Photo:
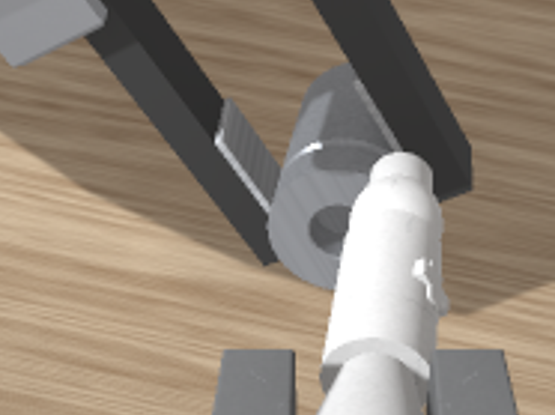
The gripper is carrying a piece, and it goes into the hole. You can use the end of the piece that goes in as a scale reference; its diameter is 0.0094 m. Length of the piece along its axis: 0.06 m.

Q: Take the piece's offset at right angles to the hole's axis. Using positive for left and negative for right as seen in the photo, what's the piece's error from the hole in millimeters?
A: -8.0 mm
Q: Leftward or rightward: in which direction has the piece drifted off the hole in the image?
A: Rightward
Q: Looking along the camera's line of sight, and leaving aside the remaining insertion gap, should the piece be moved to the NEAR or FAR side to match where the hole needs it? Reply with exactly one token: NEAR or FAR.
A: FAR
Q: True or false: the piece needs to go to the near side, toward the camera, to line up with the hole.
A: False
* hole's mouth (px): (340, 232)
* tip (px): (401, 178)
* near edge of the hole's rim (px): (344, 207)
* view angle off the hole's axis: 35.8°
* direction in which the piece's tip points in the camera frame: [0.12, -0.60, 0.79]
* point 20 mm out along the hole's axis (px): (324, 312)
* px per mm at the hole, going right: 6.3
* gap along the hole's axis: 2.7 mm
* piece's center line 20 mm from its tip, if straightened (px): (391, 257)
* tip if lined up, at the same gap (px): (338, 242)
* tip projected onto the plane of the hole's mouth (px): (403, 168)
